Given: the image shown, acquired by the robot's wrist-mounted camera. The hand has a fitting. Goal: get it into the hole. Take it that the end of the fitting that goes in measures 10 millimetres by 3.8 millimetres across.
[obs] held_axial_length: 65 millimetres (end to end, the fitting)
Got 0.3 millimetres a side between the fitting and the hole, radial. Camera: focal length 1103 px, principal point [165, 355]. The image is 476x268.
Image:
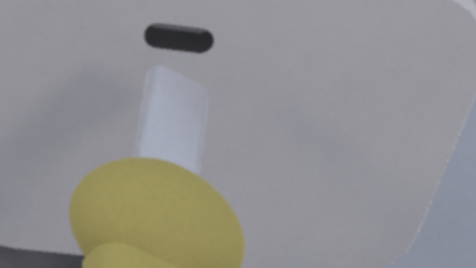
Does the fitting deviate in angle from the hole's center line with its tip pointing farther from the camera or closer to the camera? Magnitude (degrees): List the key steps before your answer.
Tip at [178, 83]
30 mm back along its center line: [155, 250]
If it were straight, that would be at [174, 228]
The difference has a component of 24.5 px farther from the camera
At about 5.62 px/mm, that's 24.5 / 5.62 = 4.4 mm
Its rear end leans asin(4.4 / 30) = 8° that way, so its tip points closer to the camera
So: closer, 8°

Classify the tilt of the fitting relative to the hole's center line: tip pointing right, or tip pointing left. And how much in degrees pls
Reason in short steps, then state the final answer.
Tip at [178, 83]
30 mm back along its center line: [155, 250]
If it were straight, that would be at [174, 228]
The difference has a component of 19.0 px left
At about 7.79 px/mm, that's 19.0 / 7.79 = 2.4 mm
Its rear end leans asin(2.4 / 30) = 5° that way, so its tip points right
So: right, 5°

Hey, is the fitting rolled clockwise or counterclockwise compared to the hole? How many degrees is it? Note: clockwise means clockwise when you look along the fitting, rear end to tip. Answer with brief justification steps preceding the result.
Across its tip, its midline runs from [150, 69] to [205, 98]
Matched to the hole, that would run from [145, 78] to [210, 89]
So it's rolled about 25° clockwise
So: clockwise, 25°

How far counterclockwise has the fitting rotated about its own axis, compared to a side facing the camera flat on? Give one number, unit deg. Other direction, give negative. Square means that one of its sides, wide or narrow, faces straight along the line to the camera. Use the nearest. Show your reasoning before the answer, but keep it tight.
Across its tip, its midline runs from [150, 69] to [205, 98]
Square to the camera, that would run from [145, 79] to [210, 88]
So it's rolled about 26° clockwise
So: -26

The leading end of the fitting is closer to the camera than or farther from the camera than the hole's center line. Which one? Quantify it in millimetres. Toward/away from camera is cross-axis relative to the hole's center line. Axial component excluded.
closer, 0.1 mm
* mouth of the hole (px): [178, 38]
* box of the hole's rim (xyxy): [143, 23, 214, 53]
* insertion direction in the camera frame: [0.02, -0.77, 0.64]
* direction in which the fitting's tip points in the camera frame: [0.10, -0.85, 0.52]
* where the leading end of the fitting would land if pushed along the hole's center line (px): [179, 37]
